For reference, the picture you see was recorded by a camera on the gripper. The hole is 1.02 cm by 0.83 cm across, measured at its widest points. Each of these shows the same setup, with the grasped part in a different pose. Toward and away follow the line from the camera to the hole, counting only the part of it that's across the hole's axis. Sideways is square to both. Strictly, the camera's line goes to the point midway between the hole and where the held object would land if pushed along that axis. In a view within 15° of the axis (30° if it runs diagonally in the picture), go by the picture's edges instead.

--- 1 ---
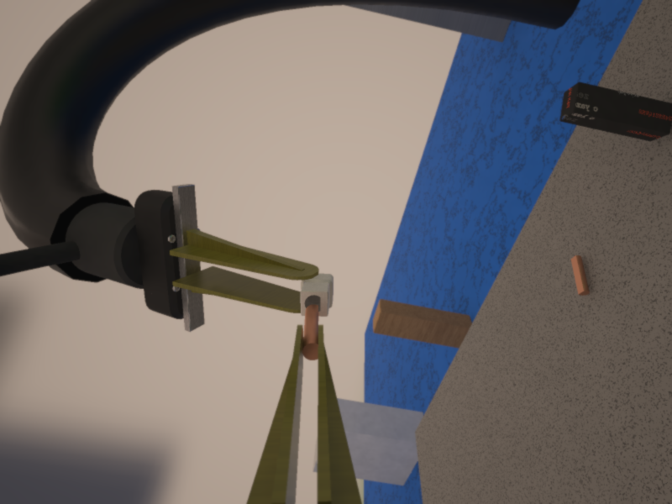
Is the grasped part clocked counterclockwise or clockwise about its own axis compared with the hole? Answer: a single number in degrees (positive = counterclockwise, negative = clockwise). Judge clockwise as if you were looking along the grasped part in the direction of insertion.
0

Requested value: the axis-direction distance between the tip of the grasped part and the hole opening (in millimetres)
0.9 mm

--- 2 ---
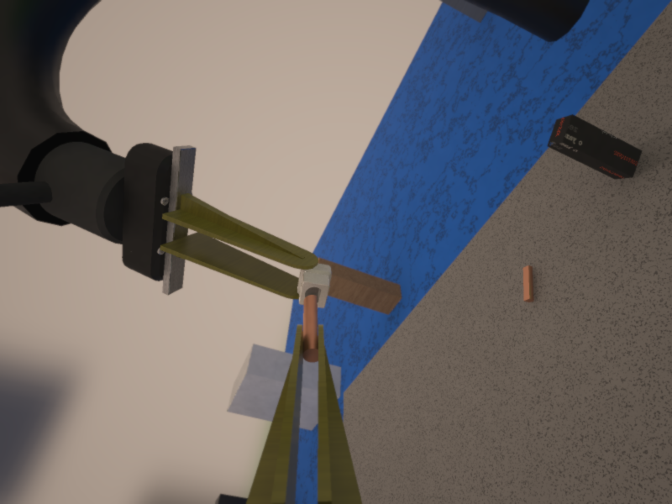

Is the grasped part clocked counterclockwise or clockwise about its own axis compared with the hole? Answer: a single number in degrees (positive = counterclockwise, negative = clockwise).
+13

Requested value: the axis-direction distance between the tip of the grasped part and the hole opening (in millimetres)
10.0 mm

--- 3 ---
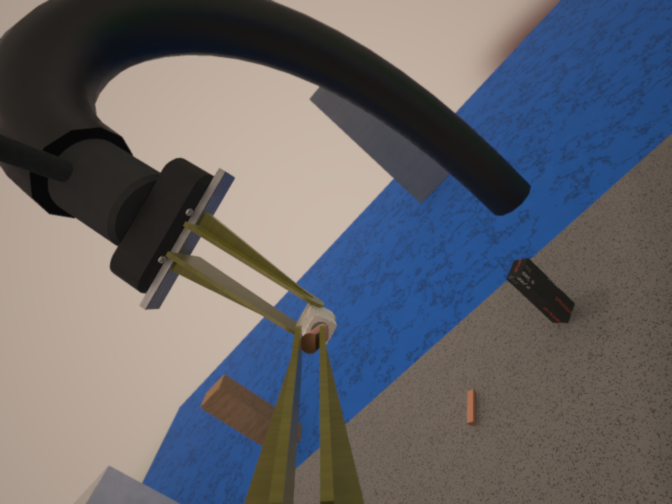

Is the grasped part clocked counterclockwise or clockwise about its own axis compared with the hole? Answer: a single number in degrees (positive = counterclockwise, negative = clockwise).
+30

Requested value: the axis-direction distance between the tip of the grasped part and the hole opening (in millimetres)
7.8 mm

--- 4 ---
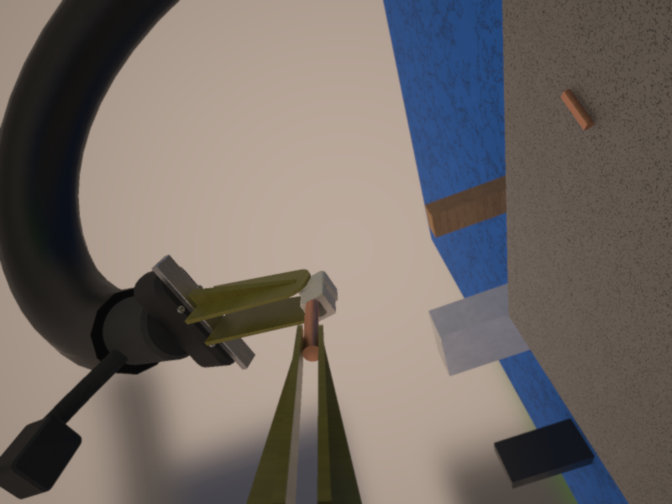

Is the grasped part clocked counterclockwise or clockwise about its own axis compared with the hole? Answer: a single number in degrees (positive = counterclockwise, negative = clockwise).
-31

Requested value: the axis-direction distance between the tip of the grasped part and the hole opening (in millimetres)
3.0 mm
